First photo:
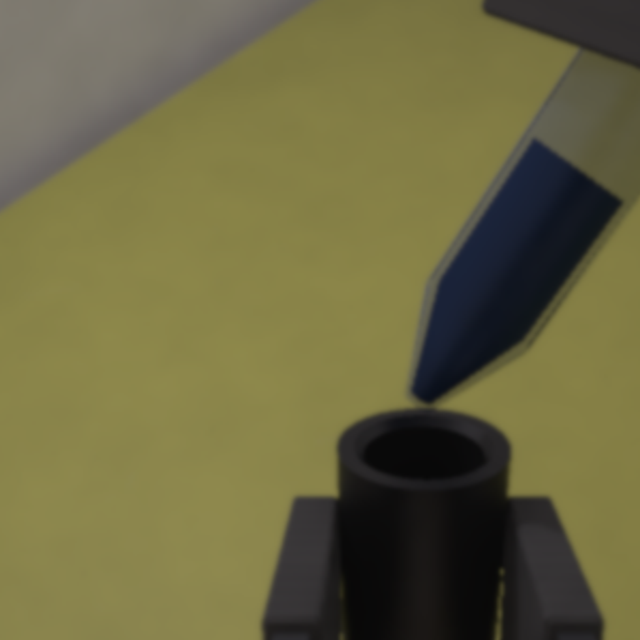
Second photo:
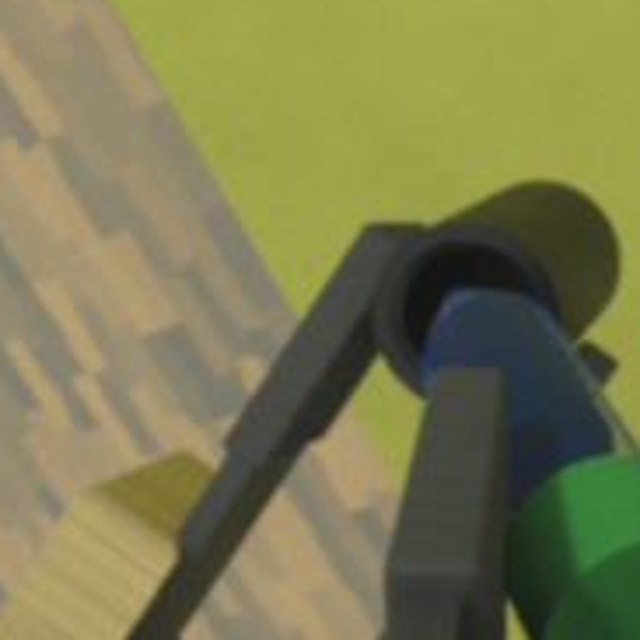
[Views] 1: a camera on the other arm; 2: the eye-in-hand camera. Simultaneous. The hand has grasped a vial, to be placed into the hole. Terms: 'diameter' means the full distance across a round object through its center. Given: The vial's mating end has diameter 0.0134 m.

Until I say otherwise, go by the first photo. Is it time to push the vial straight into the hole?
No. Tilt the vial's back end 32 degrees left and 5 degrees to the near side, pivoting on its tip. Shift the vial 0.9 mm right and 2.4 mm to the near side. Then slide it straight in.
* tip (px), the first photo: (417, 403)
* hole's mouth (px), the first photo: (423, 445)
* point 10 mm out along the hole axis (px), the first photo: (425, 364)
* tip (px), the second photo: (460, 303)
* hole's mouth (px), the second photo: (465, 319)
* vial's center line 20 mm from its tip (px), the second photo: (515, 398)
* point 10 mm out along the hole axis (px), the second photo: (437, 339)
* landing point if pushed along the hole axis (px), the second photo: (471, 295)
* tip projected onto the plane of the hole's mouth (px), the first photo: (416, 435)

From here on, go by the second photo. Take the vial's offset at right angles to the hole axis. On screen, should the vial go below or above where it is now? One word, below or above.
below
